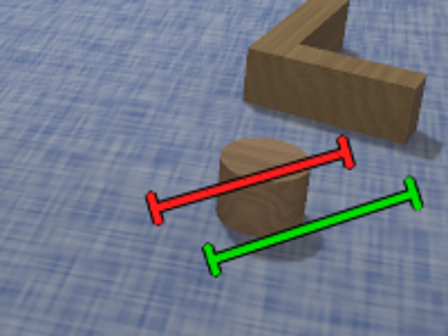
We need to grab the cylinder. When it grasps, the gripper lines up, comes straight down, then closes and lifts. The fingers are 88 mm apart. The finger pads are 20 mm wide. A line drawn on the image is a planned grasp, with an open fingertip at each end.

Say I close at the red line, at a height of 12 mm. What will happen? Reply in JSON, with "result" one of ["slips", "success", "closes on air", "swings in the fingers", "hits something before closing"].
{"result": "success"}
